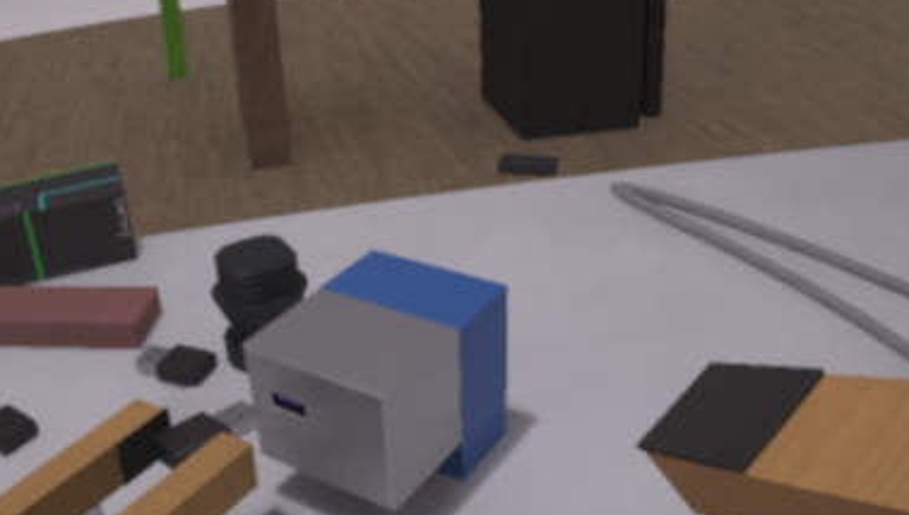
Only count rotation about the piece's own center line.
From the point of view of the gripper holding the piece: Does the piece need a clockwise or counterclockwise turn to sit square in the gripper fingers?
Clockwise

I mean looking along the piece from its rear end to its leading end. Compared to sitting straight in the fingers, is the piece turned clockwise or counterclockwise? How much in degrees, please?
10° counterclockwise

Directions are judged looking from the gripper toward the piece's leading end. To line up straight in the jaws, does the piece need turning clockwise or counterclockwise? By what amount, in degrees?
10° clockwise
